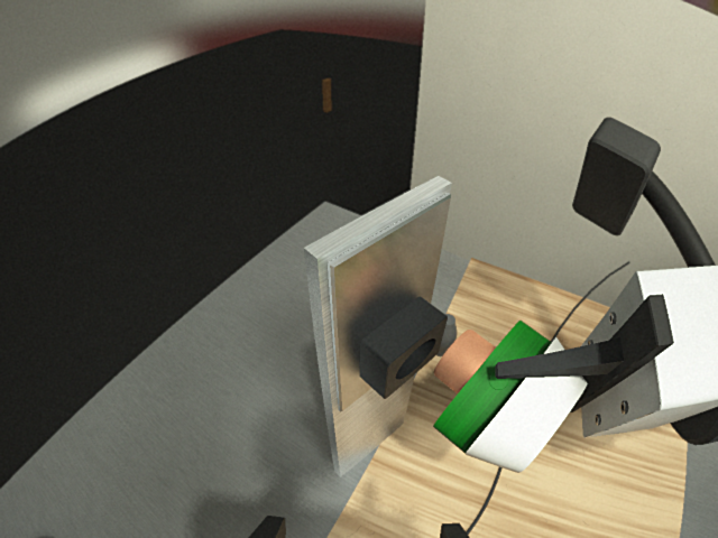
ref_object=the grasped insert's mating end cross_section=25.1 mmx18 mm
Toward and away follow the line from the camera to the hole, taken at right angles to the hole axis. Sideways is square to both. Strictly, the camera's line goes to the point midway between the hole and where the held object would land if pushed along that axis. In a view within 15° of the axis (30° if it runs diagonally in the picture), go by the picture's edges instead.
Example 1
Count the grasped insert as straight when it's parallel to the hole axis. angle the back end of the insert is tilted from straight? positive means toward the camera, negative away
-2.0°

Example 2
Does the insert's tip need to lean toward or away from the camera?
It needs to lean away from the camera.

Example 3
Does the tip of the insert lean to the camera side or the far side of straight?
It leans to the camera side, by 2.0°.

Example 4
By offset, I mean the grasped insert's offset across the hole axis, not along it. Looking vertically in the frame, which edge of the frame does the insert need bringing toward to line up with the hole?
The bottom edge
